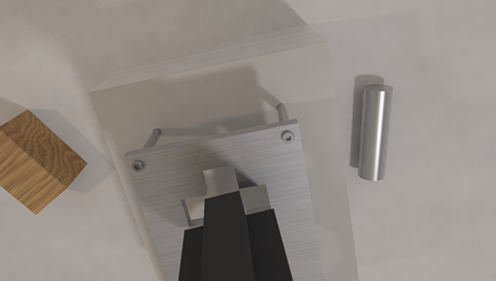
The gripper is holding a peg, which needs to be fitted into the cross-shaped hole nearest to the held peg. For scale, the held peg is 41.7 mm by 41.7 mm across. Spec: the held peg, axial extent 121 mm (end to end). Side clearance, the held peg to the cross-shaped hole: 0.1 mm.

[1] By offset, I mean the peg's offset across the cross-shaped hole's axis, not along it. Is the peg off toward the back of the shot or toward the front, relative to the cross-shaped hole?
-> Toward the back
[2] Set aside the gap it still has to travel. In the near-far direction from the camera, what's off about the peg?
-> It's too far from the camera.
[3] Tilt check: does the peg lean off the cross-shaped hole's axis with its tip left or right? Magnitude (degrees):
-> 4° left
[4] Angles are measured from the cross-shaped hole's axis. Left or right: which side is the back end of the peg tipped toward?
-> Right
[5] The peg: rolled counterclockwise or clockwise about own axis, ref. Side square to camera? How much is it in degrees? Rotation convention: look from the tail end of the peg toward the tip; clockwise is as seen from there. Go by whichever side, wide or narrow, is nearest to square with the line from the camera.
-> 10° counterclockwise
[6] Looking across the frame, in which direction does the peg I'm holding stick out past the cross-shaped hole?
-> To the right.
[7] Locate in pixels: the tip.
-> [233, 232]
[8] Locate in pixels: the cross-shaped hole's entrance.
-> [226, 206]
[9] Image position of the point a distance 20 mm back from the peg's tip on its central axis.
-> [235, 259]
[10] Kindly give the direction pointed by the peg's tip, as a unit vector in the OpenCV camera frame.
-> [-0.08, -0.35, 0.93]
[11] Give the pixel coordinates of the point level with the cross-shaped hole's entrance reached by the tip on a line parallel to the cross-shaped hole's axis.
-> [233, 216]
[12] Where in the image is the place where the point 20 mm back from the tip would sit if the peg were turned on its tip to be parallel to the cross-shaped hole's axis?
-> [231, 260]
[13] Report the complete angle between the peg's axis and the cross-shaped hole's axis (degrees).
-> 5
